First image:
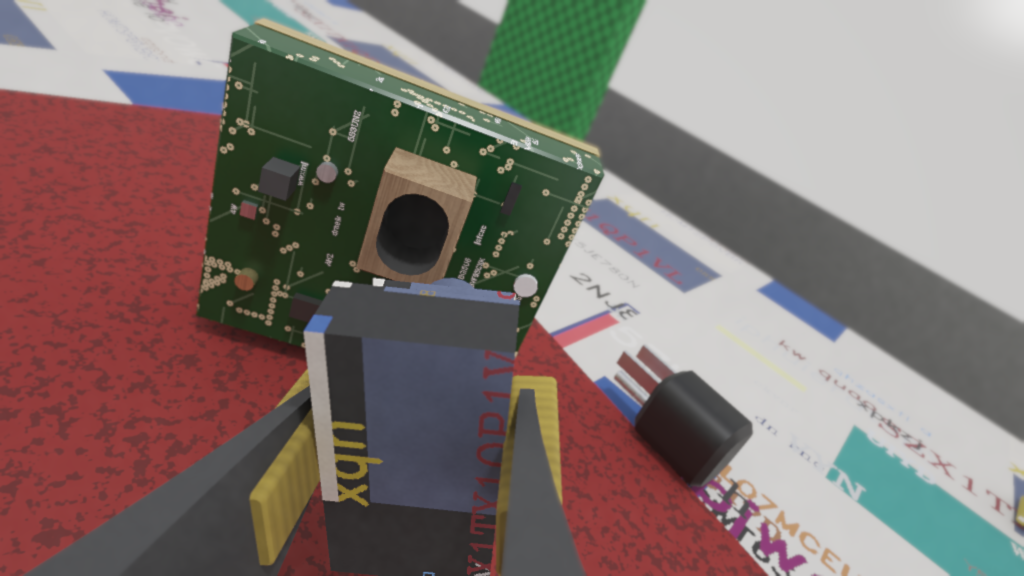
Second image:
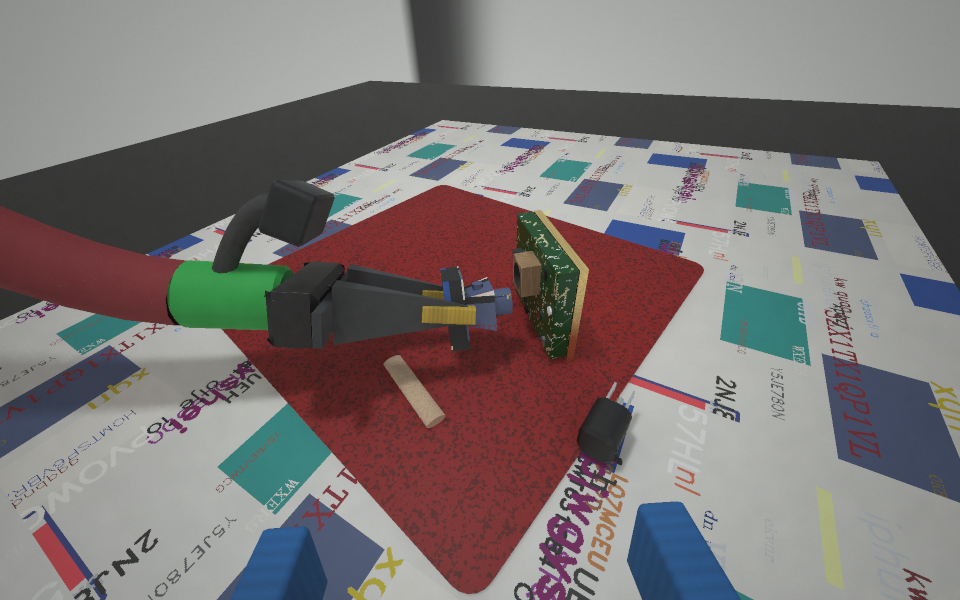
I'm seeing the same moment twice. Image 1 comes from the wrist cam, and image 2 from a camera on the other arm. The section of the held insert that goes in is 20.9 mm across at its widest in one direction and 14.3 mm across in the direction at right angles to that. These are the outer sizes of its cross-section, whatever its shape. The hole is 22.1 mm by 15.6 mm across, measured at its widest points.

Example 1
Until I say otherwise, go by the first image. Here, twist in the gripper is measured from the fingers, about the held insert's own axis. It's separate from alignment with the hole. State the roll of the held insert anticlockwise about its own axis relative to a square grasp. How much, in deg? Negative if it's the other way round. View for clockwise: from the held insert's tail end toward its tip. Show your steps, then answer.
Across its tip, its midline runs from (423, 311) to (480, 317)
Square in the fingers, that would run from (423, 313) to (480, 315)
So it's rolled about 5° clockwise
Final answer: -5
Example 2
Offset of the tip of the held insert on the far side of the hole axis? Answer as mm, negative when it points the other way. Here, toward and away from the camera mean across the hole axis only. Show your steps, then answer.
The first image: tip at (451, 314), hole at (412, 236)
The second image: tip at (510, 300), hole at (516, 275)
Let g be the gap along the axis, d the offset away from the first image's camera, and s the offset to the right in the first image
s ≈ 13.6 mm
In the first image it looks 14.4 mm out along the axis: 0.47 g + 0.88 d - 0.09 s = 14.4
In the second image it looks 8.0 mm out along the axis: 0.97 g + 0.13 d - 0.21 s = 8.0
Solving: g = 9.5 mm, d = 12.7 mm
Final answer: 12.7
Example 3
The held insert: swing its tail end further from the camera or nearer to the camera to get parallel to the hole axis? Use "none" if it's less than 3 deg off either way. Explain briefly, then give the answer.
If it were straight, the held insert would be seen about 35° from end-on
It's seen about 34° from end-on
Its tail end leans 35 - 34 = 1° nearer to the camera, so its tip points further from the camera
Final answer: none
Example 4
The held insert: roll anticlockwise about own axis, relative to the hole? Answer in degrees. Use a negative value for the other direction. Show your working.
Across its tip, its midline runs from (423, 311) to (480, 317)
Matched to the hole, that would run from (424, 304) to (478, 323)
So it's rolled about 16° anticlockwise
Final answer: 16
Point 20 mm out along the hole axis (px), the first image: (397, 278)
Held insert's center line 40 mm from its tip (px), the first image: (420, 435)
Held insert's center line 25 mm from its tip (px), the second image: (478, 305)
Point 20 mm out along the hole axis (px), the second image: (492, 279)
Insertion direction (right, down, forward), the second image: [0.98, -0.17, 0.12]
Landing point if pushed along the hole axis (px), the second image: (522, 298)
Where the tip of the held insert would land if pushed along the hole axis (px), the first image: (455, 293)
